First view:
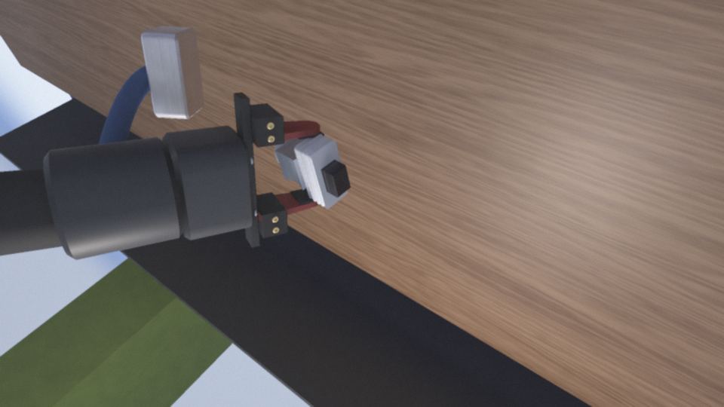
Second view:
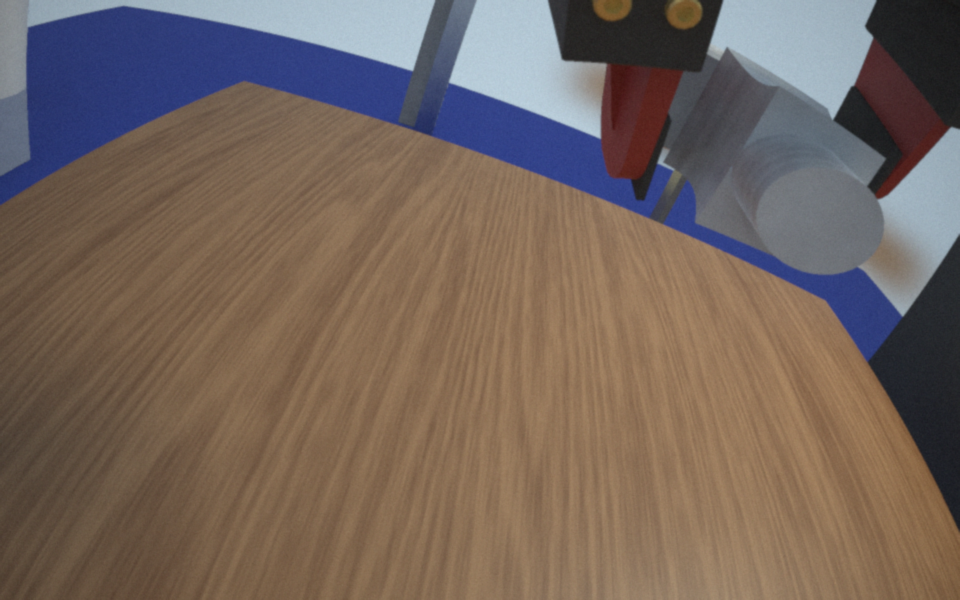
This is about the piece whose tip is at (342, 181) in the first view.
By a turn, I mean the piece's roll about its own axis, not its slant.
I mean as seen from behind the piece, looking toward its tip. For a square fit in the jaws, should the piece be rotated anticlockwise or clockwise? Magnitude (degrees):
anticlockwise, 18.4 deg
